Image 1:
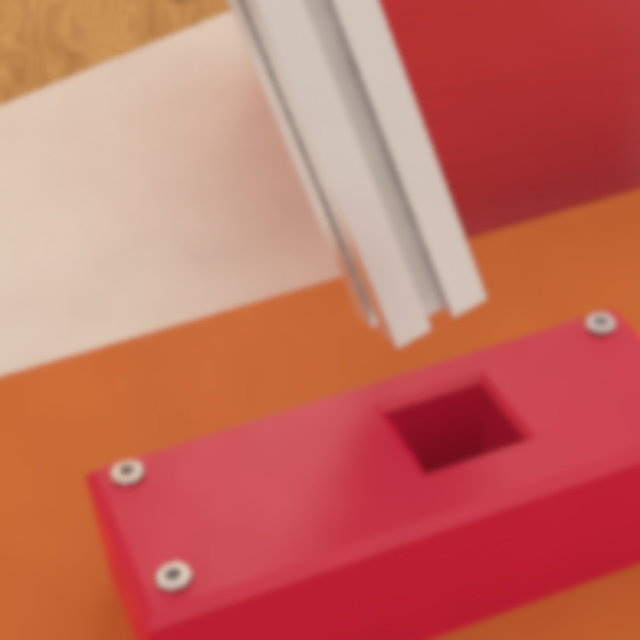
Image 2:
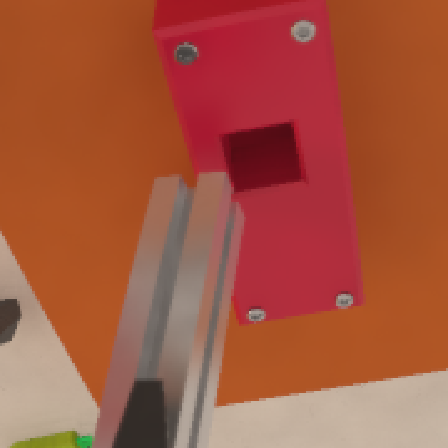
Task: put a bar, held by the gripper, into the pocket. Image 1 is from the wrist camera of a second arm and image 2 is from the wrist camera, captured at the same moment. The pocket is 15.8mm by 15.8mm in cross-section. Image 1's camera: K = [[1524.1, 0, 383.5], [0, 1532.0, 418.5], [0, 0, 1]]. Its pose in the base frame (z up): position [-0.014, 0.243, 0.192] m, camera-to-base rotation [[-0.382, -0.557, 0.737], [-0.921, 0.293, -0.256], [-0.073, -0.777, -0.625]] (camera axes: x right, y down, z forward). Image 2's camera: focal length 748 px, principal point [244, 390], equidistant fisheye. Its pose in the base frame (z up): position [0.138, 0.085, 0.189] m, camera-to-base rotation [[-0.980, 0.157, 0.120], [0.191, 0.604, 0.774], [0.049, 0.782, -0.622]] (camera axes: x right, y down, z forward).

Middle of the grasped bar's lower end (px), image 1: [421, 307]
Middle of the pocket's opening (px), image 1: [453, 421]
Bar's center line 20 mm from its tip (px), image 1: [374, 188]
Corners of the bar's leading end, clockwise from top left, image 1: [358, 316], [443, 270], [486, 298], [397, 347]
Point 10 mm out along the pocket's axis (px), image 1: [450, 366]
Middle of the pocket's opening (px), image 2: [262, 161]
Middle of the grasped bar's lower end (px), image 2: [201, 197]
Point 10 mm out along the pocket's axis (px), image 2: [265, 187]
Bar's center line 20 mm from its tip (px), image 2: [184, 277]
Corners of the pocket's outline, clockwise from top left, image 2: [219, 138], [292, 124], [303, 183], [234, 195]
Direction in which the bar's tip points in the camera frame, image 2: [0.13, -0.90, 0.41]
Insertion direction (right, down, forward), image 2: [-0.05, -0.78, 0.62]
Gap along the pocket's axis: 11 mm
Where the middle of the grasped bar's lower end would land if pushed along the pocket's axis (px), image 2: [200, 167]
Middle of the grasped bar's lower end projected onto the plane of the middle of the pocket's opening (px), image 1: [425, 368]
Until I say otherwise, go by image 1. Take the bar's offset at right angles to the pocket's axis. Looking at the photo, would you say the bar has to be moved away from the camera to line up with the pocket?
No
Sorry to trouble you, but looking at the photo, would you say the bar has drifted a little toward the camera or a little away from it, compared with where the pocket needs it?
away
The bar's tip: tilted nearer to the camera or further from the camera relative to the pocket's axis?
Nearer
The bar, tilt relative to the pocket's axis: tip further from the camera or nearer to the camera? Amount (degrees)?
8° nearer
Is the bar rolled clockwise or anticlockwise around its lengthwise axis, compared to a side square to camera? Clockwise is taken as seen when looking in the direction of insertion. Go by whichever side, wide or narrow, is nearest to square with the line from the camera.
Anticlockwise
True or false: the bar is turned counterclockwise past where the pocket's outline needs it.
True
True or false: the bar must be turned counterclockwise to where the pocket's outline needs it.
False
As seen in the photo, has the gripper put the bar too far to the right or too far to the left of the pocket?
It has put it too far to the left.
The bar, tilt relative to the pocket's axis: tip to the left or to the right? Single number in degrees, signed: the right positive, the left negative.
+16
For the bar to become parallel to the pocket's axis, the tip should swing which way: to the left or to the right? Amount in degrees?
16° left
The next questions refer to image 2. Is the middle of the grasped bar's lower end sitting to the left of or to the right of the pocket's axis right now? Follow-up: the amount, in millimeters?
14 mm left
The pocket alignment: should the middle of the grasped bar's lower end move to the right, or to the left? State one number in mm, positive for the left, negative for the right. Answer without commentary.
-14
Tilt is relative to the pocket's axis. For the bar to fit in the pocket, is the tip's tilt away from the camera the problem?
No
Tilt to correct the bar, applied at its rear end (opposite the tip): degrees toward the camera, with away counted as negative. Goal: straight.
14°
